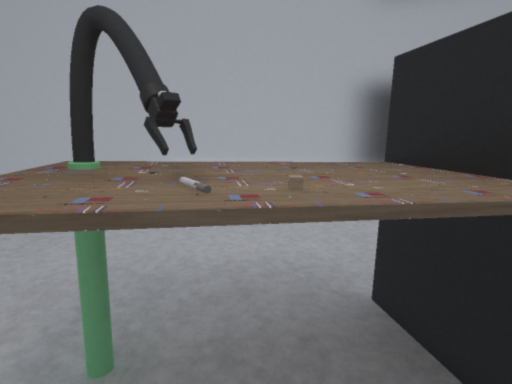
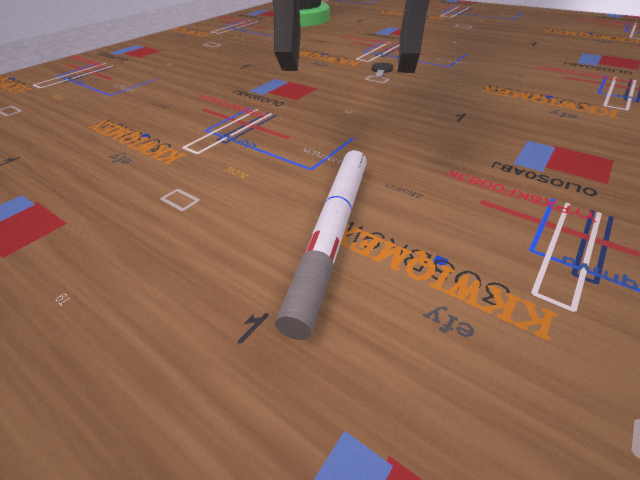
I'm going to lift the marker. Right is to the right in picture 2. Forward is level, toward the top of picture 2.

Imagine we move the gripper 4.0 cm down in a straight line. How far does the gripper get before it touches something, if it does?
All the way
